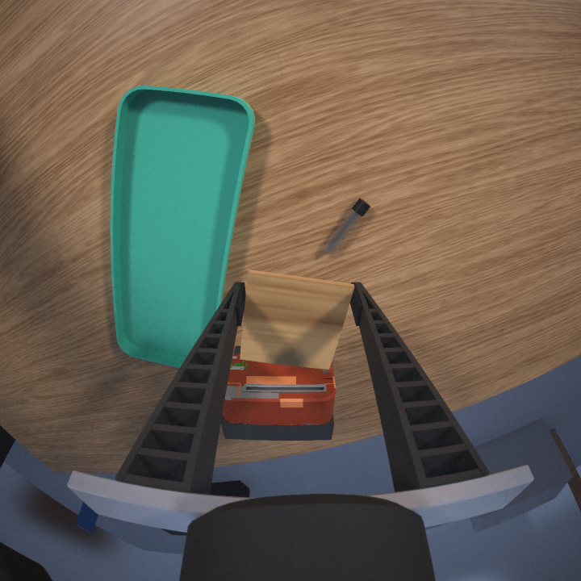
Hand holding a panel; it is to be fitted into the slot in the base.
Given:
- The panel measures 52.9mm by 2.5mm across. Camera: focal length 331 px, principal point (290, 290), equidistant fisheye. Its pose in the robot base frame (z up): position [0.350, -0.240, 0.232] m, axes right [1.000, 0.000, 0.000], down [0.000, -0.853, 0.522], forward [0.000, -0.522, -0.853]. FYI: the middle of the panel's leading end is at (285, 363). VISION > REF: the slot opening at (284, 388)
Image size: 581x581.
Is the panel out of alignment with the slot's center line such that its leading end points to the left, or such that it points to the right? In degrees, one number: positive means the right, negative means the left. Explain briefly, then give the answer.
Leading end at (285, 363)
50 mm back along its center line: (299, 291)
If it were straight, that would be at (284, 290)
The difference has a component of 15.7 px to the right
At about 2.01 px/mm, that's 15.7 / 2.01 = 7.8 mm
Its rear end leans asin(7.8 / 50) = 9° that way, so its leading end points to the left
So: -9

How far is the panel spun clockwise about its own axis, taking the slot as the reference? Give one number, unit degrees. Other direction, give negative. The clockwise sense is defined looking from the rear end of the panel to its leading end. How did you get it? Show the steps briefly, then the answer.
Across its leading end, its midline runs from (240, 358) to (328, 368)
Matched to the slot, that would run from (240, 358) to (328, 368)
So it's rolled about 0°
So: 0

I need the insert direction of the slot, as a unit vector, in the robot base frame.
[0.00, -1.00, 0.00]

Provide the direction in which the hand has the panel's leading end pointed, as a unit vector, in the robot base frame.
[-0.16, -0.99, 0.01]

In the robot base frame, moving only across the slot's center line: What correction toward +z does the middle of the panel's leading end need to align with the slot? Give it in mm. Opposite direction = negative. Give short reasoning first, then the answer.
Move to the right ≈ -0.3 mm, along [1.00, 0.00, -0.02]
Move away from the viewer ≈ 13.4 mm, along [-0.02, 0.00, -1.00]
z: -0.3 × -0.02 + 13.4 × -1.0 = -13.4 mm
So: -13.4

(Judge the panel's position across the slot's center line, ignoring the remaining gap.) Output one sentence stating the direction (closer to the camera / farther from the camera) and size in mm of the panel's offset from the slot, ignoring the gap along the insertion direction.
The panel is 13.4 mm closer to the camera.
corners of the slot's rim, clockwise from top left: (246, 386), (323, 386), (323, 389), (246, 389)
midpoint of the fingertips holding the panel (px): (298, 291)
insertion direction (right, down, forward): [0.00, 0.85, 0.52]
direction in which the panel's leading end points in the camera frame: [-0.16, 0.85, 0.50]
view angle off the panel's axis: 47°
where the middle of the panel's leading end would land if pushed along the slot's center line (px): (285, 403)
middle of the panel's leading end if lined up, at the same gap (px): (284, 348)
